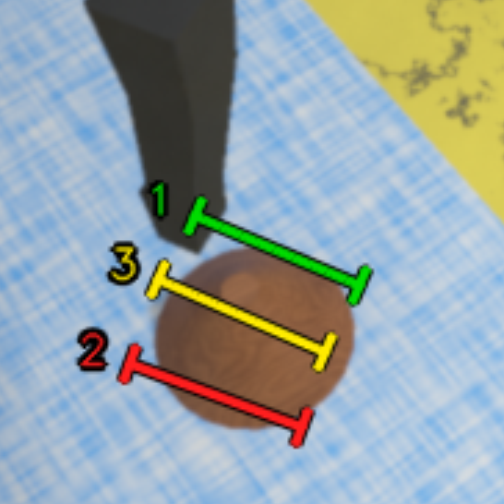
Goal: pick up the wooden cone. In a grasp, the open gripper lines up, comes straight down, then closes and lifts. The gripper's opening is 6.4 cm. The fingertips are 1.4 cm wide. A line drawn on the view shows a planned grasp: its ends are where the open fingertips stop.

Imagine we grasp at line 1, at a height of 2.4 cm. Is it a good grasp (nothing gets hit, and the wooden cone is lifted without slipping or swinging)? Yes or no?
No
